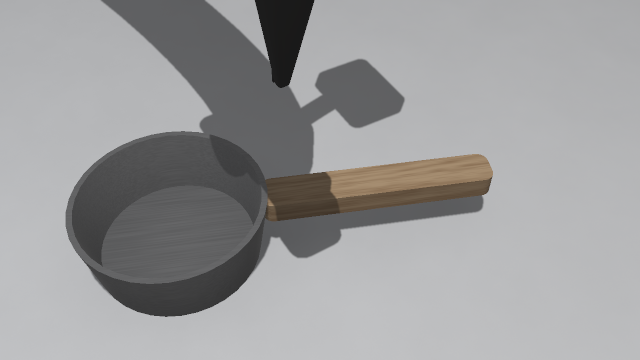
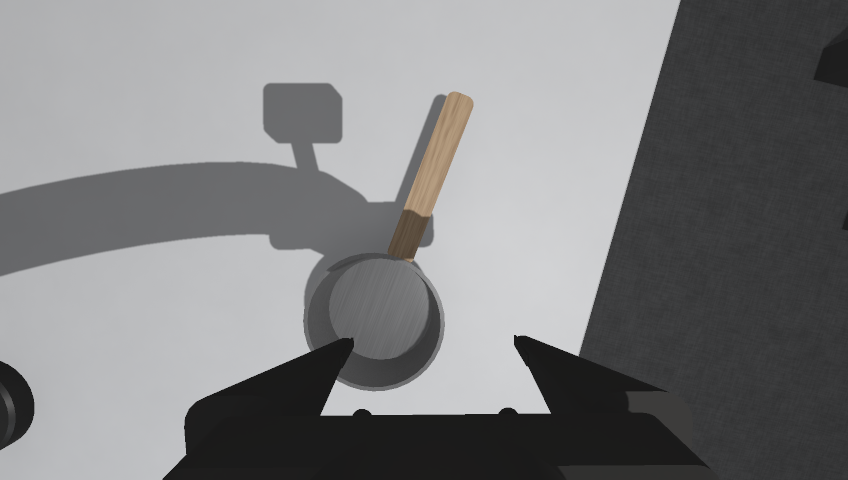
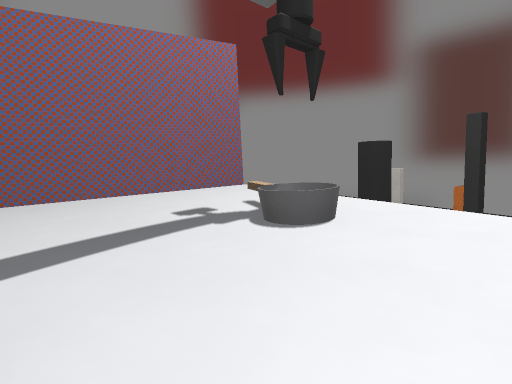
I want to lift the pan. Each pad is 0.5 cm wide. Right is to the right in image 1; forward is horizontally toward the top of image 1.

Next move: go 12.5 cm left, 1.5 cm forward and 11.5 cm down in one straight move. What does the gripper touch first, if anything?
Nothing
